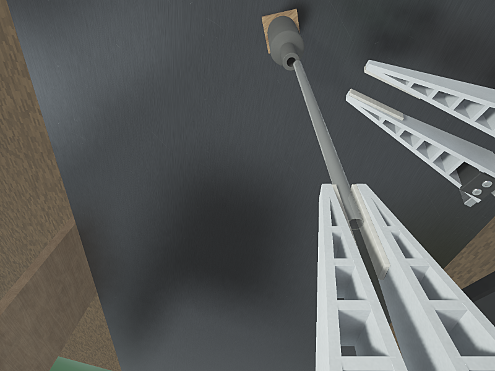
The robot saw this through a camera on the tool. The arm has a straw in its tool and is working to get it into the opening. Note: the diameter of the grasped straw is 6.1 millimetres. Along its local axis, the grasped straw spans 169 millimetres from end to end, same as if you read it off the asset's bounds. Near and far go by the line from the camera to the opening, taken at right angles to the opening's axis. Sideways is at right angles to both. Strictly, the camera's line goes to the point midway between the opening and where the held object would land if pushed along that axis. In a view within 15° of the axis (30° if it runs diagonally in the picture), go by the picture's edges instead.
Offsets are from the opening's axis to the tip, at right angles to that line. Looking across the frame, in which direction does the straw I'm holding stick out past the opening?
To the right.
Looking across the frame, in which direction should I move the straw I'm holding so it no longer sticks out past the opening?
To the left.
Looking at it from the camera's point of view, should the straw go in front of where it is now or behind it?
front
